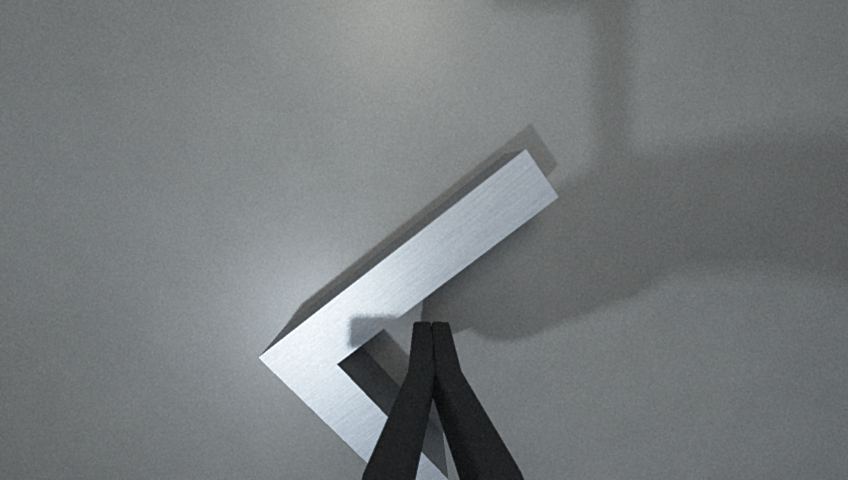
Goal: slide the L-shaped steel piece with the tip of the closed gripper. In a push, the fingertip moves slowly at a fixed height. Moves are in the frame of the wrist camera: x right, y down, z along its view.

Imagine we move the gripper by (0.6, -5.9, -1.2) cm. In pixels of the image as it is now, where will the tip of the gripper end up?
(446, 207)

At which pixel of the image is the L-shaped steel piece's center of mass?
(394, 327)

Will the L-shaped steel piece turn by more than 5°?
Yes

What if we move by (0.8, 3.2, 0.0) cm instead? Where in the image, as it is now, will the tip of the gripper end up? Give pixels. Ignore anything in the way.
(448, 405)

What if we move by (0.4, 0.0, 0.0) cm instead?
(439, 337)

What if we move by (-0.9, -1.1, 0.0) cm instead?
(411, 314)

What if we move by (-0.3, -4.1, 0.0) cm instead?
(425, 248)

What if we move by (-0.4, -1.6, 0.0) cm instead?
(421, 302)

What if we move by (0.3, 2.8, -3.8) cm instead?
(442, 454)
